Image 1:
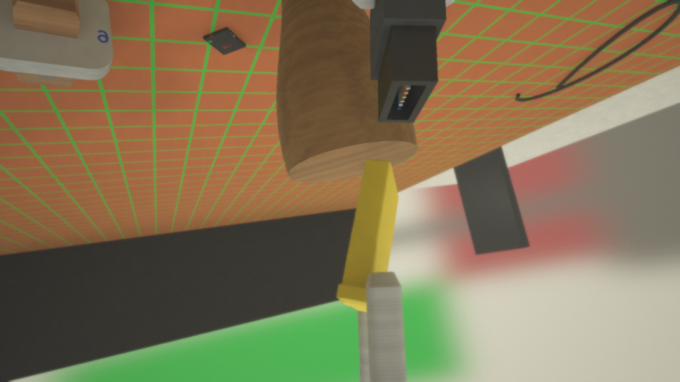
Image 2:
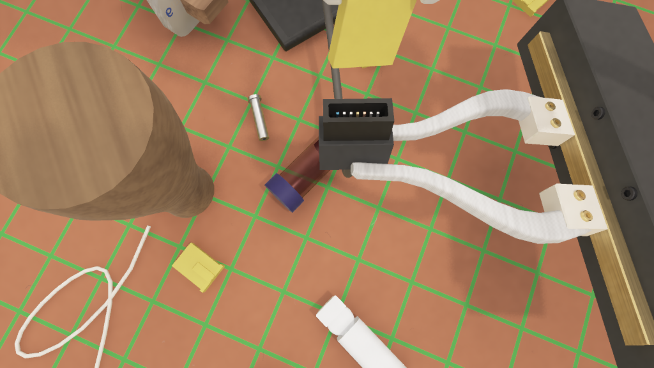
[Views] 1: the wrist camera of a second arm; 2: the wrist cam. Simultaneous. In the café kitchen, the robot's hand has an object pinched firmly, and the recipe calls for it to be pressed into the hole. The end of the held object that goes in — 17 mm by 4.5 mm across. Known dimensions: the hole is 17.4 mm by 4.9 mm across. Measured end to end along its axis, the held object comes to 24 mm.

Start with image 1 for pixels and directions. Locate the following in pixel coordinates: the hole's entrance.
(404, 104)
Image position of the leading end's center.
(383, 179)
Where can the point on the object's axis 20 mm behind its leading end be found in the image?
(366, 282)
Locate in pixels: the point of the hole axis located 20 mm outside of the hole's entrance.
(407, 203)
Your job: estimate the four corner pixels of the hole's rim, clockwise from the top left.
(399, 85), (427, 85), (408, 120), (386, 119)
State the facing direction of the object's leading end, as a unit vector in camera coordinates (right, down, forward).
[0.19, -0.92, 0.35]
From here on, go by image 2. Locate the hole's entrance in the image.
(358, 110)
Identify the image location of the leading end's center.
(360, 61)
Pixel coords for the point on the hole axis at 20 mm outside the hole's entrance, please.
(364, 62)
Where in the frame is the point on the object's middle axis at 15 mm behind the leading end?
(376, 7)
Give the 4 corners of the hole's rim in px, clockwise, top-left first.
(328, 103), (387, 102), (388, 116), (328, 117)
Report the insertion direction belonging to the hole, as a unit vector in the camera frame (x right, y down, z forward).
[0.00, 0.40, 0.91]
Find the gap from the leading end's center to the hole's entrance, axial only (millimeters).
15.3 mm
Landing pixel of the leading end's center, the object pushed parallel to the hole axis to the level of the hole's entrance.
(356, 97)
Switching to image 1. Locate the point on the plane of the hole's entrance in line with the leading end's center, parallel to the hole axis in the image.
(382, 104)
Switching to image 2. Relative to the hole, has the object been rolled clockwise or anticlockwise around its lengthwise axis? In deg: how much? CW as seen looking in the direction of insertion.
Anticlockwise, 15.3 degrees
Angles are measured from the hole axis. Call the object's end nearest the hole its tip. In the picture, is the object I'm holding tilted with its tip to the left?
Yes
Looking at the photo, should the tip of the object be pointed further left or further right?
It should be pointed further right.
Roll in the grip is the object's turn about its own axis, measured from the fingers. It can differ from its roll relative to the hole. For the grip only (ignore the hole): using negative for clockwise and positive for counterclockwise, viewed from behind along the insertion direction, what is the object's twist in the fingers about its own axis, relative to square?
16.3°
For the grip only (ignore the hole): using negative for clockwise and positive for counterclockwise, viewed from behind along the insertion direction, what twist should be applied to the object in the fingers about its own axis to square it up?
-16.3°
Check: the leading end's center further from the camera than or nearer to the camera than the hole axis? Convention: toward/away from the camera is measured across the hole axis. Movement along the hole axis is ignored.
Further
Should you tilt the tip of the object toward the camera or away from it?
away
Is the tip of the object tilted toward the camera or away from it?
toward
